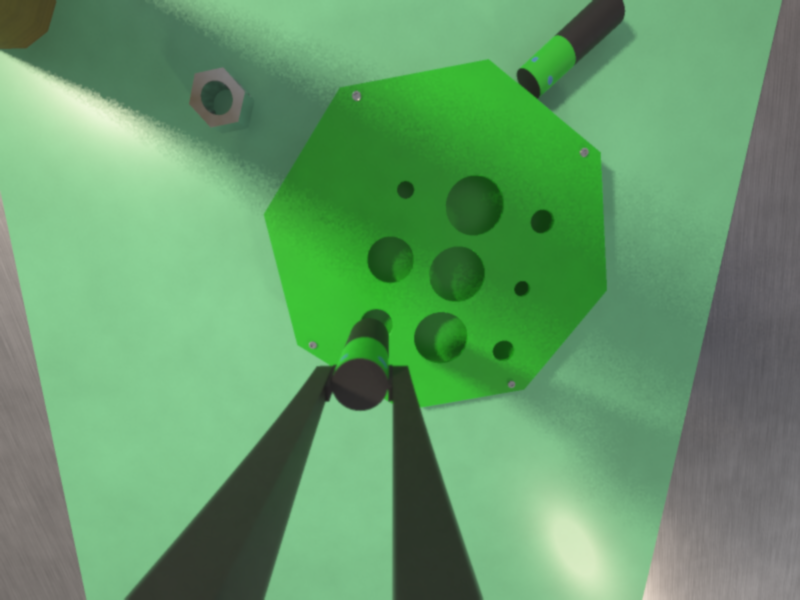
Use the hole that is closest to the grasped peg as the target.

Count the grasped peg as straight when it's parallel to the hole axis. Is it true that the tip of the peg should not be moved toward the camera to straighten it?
No
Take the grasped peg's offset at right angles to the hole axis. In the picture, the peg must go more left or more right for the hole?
More right
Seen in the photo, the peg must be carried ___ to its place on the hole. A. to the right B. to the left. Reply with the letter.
A
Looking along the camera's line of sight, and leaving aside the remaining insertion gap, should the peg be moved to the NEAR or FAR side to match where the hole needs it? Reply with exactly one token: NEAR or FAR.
FAR
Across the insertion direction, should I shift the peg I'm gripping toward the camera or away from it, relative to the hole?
I should shift it away from the camera.
